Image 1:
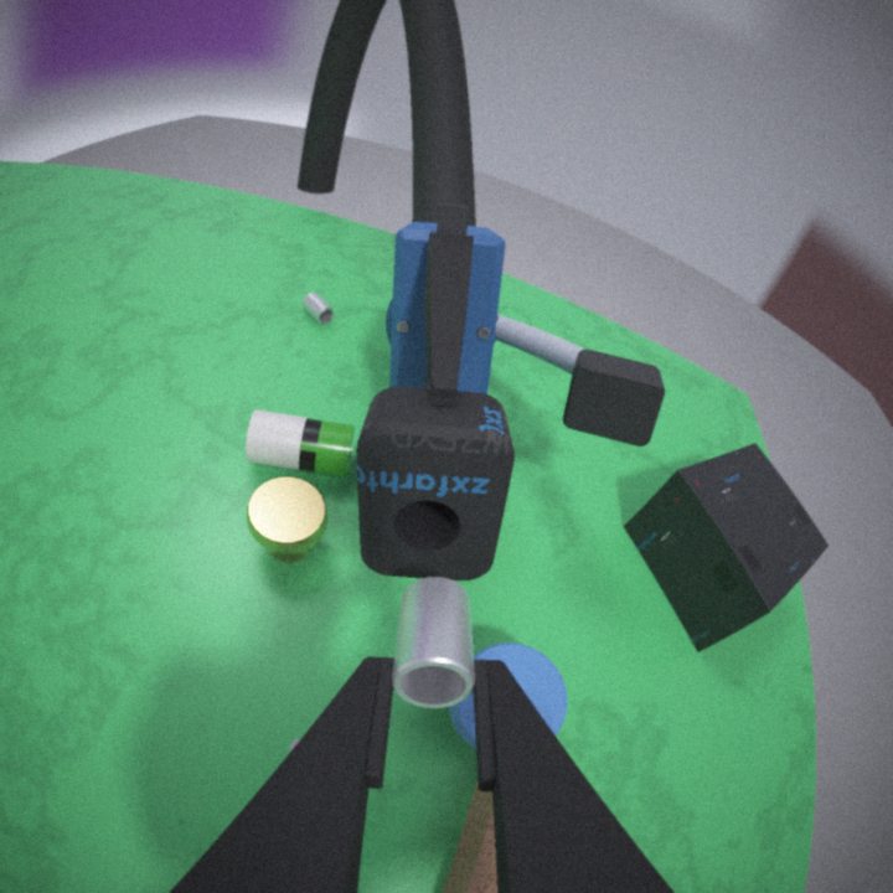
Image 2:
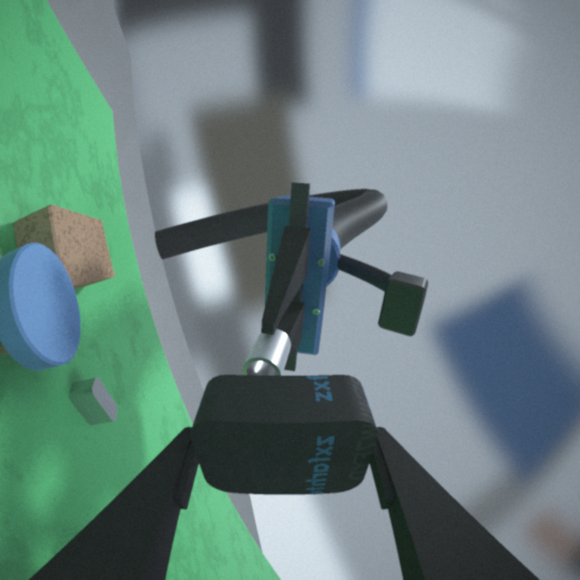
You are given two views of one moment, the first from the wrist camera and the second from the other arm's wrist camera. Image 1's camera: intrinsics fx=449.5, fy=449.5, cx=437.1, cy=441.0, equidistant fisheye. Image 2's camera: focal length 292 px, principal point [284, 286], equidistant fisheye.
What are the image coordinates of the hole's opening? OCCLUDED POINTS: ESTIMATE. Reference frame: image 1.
[427, 526]

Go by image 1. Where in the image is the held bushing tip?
[435, 603]

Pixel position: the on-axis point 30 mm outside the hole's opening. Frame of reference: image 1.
[421, 633]

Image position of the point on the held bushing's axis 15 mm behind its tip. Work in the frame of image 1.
[434, 656]

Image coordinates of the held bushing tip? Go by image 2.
[261, 373]

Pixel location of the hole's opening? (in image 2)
[274, 415]

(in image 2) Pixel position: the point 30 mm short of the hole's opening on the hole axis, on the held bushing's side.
[276, 361]

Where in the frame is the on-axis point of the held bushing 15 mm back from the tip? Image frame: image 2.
[270, 351]

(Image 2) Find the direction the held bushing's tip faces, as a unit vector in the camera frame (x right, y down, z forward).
[-0.17, 0.33, -0.93]

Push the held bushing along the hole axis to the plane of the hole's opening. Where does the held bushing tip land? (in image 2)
[257, 409]

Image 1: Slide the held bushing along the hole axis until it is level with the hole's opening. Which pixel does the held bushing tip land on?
[437, 543]

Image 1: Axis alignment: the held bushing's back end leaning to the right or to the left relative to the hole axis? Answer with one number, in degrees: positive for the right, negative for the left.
0

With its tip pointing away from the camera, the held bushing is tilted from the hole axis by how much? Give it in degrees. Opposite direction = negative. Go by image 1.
10

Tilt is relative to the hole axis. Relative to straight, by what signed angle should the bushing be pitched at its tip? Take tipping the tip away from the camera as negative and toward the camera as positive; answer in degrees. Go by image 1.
+10°

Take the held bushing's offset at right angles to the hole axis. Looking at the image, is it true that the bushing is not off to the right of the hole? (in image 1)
No

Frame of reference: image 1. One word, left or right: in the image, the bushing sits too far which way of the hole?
right

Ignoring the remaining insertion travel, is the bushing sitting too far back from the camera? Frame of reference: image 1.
Yes.

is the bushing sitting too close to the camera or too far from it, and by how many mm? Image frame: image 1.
too far from the camera, 5.3 mm
